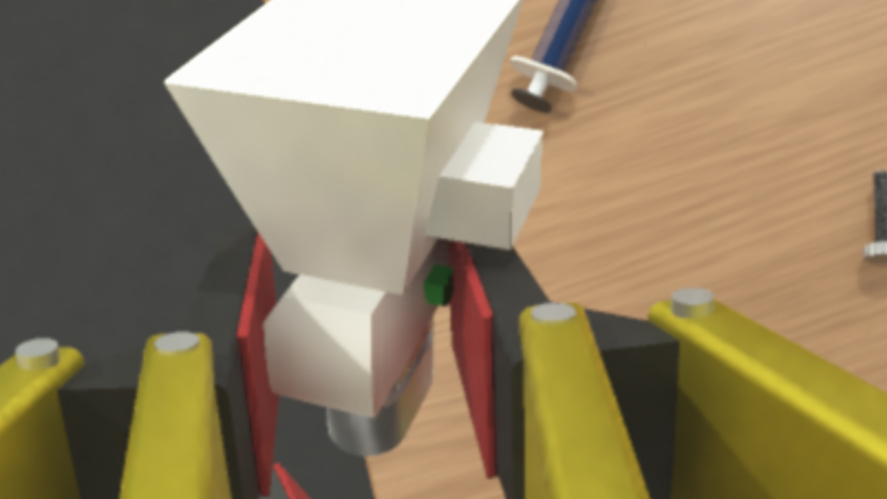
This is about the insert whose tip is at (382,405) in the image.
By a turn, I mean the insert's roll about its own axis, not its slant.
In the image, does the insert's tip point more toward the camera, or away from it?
Away
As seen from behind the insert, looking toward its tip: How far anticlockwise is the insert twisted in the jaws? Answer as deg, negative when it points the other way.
-25
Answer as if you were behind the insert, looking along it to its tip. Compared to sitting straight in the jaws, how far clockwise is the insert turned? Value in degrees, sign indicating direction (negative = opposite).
+25
